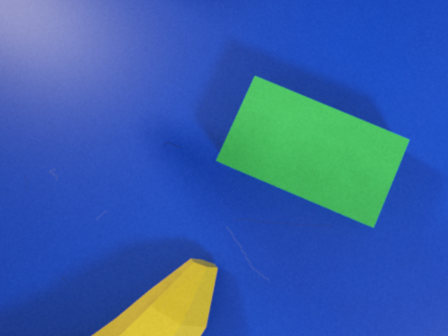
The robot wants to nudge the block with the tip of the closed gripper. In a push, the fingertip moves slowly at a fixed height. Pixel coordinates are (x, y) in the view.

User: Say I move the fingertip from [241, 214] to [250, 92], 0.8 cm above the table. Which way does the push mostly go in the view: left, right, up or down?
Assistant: up

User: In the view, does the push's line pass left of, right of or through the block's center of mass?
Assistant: Left of it

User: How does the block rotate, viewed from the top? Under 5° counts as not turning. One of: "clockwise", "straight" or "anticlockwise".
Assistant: clockwise
